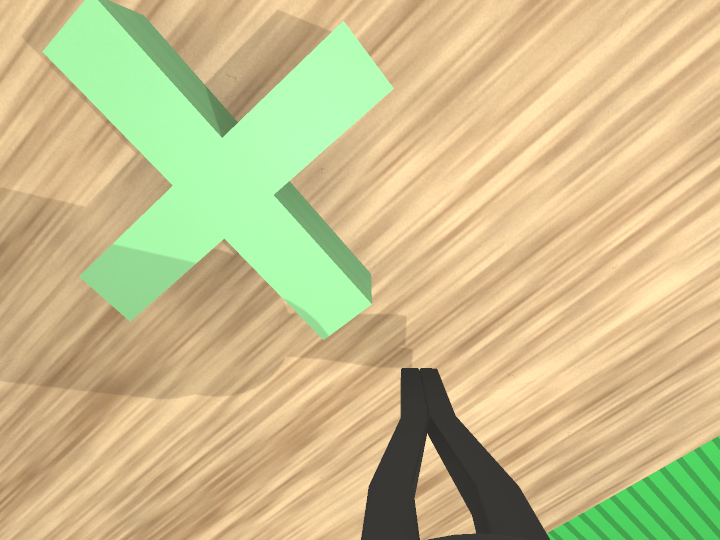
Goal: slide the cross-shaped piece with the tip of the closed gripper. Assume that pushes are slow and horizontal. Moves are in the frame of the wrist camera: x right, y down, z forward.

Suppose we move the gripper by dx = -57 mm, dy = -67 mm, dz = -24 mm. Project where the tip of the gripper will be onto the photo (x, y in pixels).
[266, 205]

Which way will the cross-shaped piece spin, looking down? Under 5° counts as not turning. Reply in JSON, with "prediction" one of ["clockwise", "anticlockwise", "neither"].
{"prediction": "neither"}

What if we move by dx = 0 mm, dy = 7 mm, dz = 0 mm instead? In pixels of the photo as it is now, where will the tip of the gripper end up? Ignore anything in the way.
[418, 395]
